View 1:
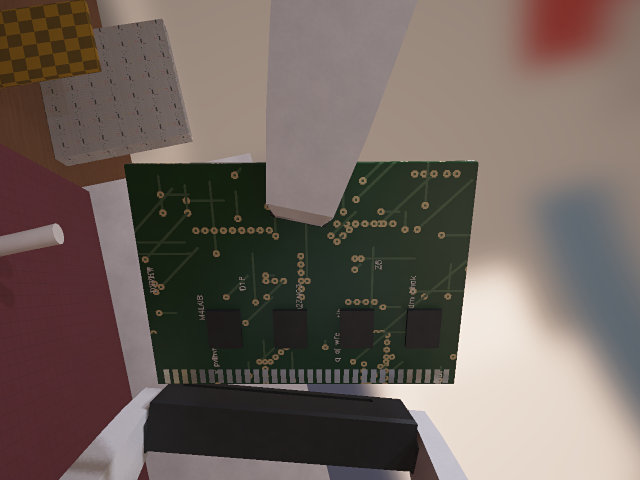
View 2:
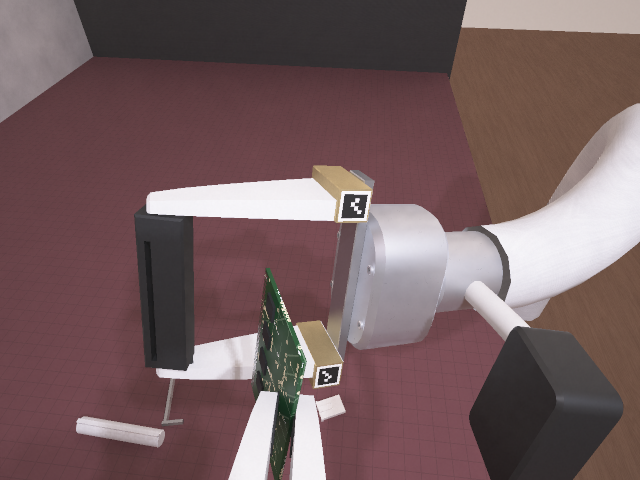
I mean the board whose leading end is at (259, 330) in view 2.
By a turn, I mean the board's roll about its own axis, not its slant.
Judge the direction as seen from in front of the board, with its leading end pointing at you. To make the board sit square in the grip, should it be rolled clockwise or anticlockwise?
Clockwise

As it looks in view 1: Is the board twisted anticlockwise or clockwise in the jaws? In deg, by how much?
3° clockwise

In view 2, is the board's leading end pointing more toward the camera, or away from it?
Away
